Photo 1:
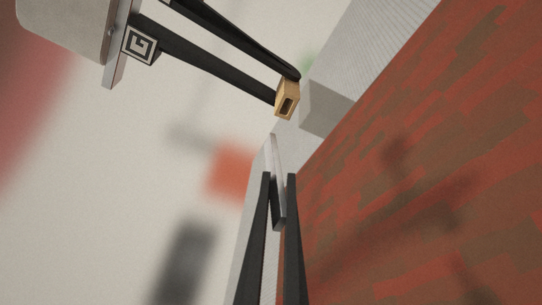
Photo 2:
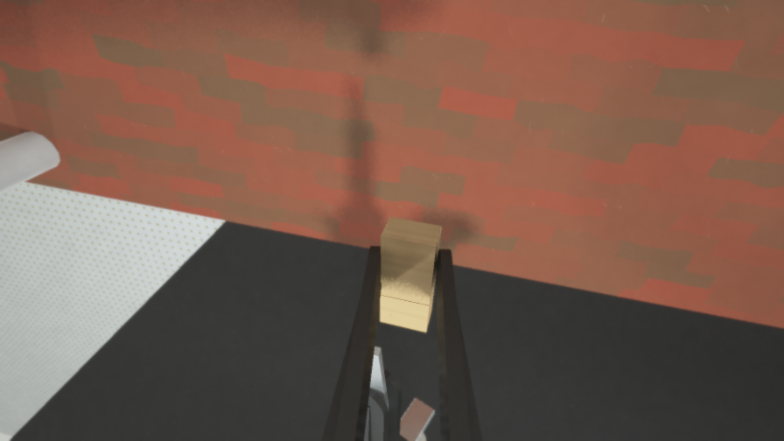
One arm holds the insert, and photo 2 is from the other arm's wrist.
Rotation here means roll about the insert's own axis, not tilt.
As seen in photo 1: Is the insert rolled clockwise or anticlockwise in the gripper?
clockwise
